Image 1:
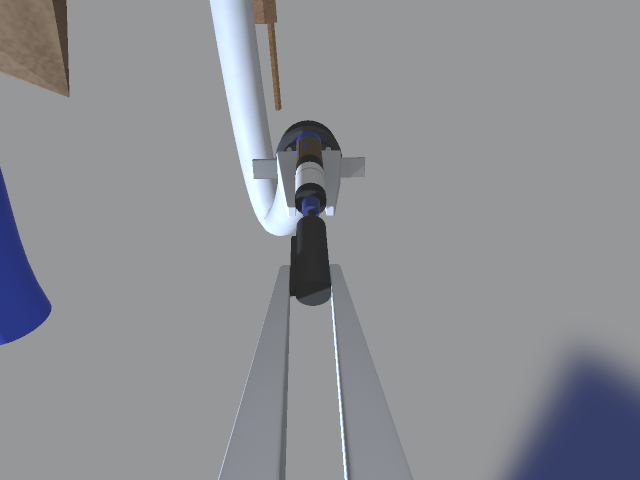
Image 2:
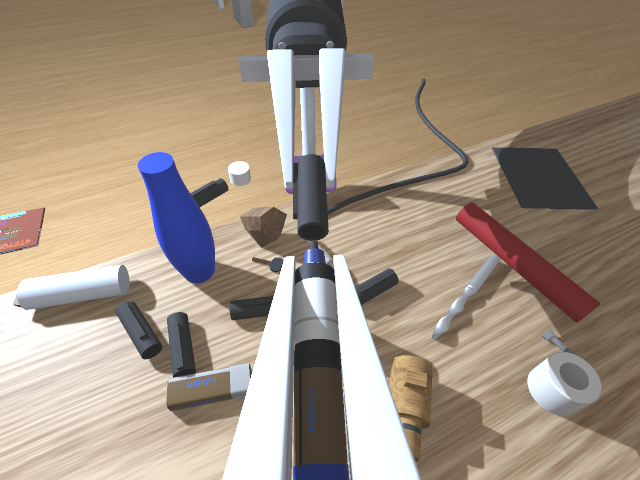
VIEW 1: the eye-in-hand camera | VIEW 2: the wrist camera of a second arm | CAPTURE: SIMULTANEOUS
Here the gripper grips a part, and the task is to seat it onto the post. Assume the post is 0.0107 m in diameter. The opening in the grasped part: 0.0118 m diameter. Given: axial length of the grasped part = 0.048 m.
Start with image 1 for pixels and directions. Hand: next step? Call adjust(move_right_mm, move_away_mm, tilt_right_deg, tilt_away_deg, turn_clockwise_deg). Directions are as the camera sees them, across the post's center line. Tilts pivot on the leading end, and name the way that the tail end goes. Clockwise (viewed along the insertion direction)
adjust(0.3, 0.1, 0, 0, 0)
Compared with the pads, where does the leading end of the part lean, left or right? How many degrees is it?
0°
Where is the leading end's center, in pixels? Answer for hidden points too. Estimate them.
(311, 226)
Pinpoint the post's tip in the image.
(311, 220)
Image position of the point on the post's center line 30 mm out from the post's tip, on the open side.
(312, 256)
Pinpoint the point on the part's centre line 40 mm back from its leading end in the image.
(312, 280)
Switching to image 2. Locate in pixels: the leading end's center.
(313, 232)
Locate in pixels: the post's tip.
(314, 242)
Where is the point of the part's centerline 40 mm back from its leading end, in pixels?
(311, 174)
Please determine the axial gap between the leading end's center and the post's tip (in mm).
6.3 mm
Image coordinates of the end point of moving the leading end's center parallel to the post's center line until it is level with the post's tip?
(313, 242)
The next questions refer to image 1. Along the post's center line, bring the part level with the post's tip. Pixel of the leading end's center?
(310, 220)
